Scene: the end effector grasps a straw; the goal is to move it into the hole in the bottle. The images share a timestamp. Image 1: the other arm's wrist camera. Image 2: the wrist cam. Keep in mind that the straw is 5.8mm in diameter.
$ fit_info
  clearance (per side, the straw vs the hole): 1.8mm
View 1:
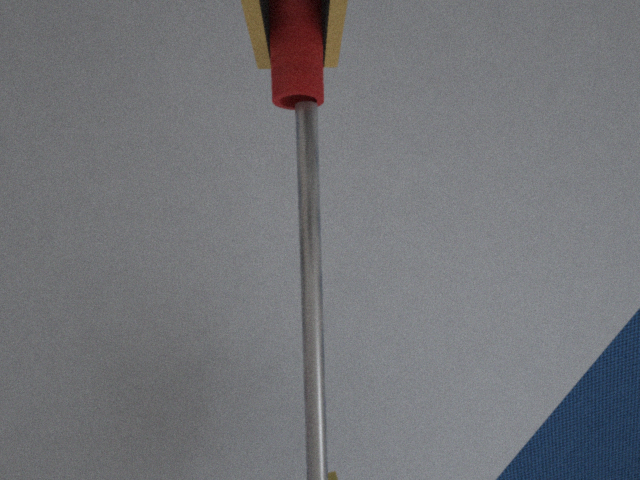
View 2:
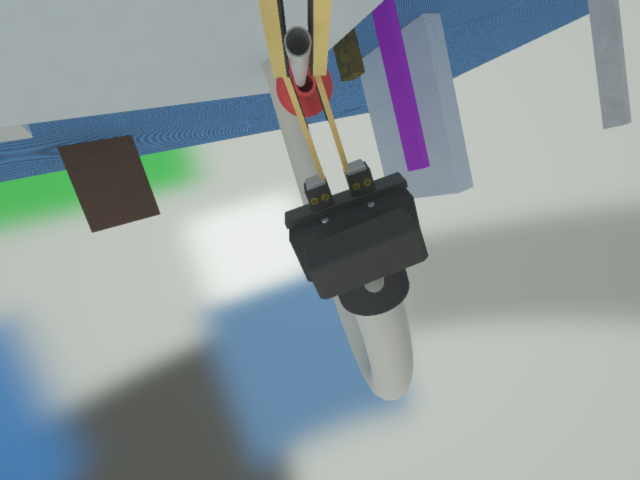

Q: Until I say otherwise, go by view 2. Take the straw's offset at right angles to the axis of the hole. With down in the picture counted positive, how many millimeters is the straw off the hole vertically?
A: -1.5 mm
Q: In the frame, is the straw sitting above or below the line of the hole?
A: Above
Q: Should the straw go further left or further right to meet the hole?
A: right
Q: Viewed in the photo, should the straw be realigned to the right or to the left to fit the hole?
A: Right
